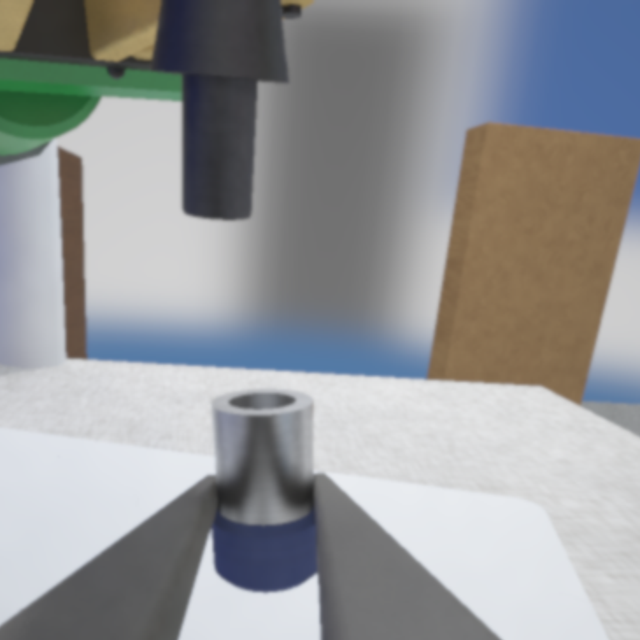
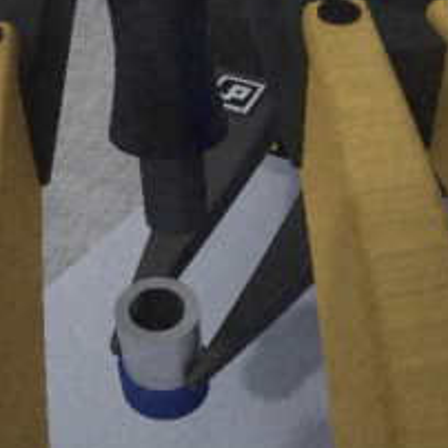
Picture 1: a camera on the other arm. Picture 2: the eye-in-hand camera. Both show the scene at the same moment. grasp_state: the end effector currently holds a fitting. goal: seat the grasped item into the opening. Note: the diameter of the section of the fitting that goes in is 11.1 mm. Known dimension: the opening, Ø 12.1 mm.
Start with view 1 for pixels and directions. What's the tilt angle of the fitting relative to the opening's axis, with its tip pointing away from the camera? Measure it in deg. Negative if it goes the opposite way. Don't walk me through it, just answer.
8.6

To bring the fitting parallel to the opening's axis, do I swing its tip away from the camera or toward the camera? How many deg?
toward, 8.6 degrees

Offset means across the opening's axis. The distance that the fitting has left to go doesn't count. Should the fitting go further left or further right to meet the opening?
right

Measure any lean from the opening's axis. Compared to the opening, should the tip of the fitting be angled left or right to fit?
Right.
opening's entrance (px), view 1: [262, 400]
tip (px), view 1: [217, 214]
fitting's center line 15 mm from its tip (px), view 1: [219, 107]
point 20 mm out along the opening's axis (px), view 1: [258, 283]
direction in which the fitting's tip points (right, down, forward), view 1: [-0.07, 0.87, 0.49]
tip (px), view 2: [176, 219]
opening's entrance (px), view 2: [157, 309]
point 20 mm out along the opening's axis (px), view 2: [150, 248]
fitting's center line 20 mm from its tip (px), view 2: [168, 122]
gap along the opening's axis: 31 mm
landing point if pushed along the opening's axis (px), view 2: [183, 318]
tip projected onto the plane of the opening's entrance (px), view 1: [227, 402]
